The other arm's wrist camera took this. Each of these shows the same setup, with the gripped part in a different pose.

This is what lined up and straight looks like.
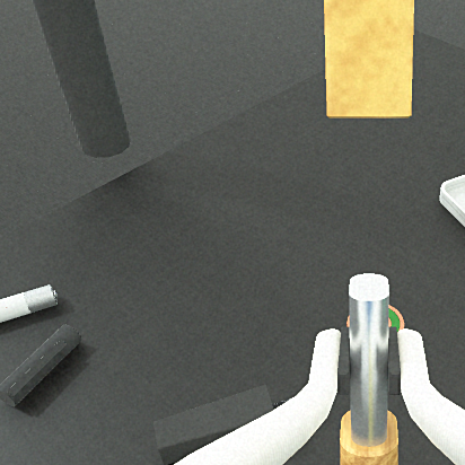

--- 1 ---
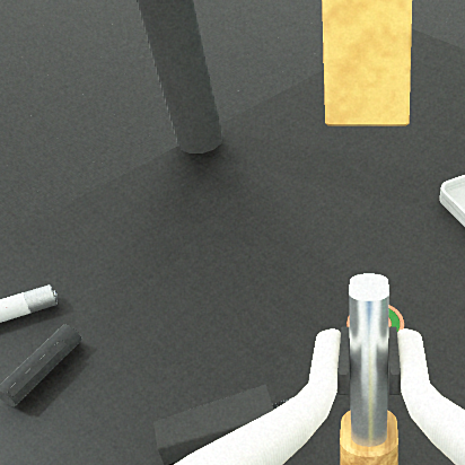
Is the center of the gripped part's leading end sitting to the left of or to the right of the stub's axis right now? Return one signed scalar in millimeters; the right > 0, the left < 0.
-0.2

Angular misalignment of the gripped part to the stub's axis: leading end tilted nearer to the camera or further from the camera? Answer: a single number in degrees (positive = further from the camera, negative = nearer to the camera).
0

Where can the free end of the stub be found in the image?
[369, 286]

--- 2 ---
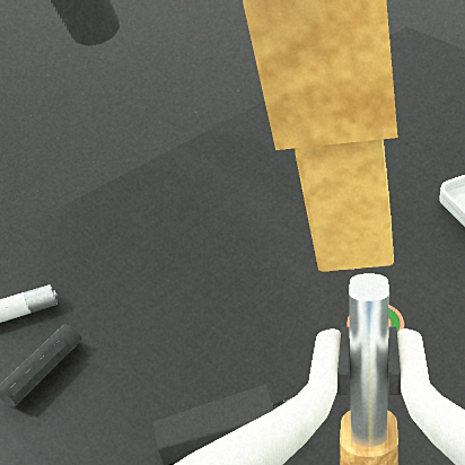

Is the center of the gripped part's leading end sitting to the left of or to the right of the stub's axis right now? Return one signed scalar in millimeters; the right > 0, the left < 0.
-2.0

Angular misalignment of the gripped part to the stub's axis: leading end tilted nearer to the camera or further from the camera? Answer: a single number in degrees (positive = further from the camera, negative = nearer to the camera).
17

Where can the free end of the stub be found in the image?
[369, 286]
